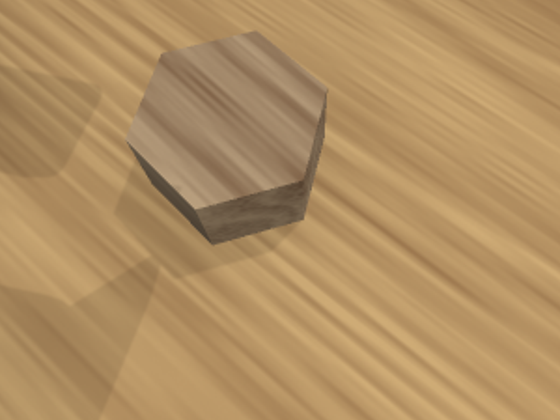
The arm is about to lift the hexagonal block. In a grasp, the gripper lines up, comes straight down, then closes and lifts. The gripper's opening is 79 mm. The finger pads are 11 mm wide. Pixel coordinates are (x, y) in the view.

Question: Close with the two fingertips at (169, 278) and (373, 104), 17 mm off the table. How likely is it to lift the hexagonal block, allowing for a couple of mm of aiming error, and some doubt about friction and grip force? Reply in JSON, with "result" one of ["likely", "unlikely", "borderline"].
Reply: {"result": "borderline"}
